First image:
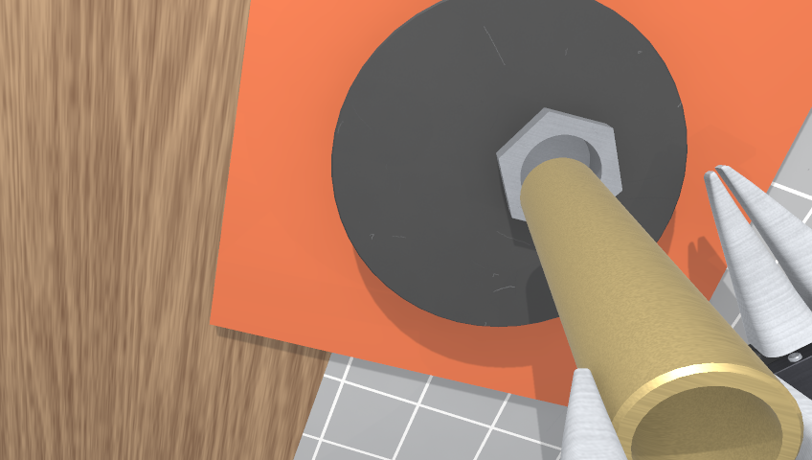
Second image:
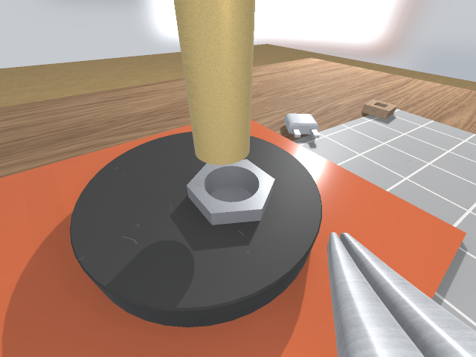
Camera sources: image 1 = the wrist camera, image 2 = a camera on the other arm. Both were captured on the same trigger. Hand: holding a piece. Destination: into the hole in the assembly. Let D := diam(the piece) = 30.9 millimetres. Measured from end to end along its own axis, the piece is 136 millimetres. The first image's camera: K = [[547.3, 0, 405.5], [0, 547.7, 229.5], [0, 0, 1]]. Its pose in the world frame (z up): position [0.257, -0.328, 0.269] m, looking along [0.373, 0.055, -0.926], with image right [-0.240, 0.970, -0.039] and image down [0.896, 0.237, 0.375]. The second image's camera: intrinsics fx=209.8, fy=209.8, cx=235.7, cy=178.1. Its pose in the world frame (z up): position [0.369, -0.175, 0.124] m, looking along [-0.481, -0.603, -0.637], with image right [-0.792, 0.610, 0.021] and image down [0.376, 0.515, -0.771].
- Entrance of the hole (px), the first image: [560, 174]
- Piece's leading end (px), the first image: [559, 195]
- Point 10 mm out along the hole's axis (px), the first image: [566, 181]
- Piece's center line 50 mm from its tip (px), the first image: [587, 244]
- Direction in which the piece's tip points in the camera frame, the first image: [0.08, -0.36, 0.93]
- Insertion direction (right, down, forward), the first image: [0.04, -0.37, 0.93]
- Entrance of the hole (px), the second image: [231, 182]
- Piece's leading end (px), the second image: [222, 150]
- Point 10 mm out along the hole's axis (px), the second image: [231, 169]
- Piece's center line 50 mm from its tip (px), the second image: [217, 46]
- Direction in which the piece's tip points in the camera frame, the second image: [0.00, 0.80, 0.60]
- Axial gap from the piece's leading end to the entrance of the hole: 23 mm
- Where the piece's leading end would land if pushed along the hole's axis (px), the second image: [223, 180]
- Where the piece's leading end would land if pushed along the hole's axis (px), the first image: [548, 179]
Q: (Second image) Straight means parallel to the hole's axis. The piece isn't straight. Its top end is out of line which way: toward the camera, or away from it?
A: away
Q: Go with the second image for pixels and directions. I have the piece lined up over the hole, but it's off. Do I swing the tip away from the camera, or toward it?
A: Away from the camera.
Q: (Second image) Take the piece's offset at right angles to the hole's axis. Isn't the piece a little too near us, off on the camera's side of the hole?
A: No
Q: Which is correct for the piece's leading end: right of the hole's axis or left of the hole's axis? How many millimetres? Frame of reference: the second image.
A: Left, 5 mm
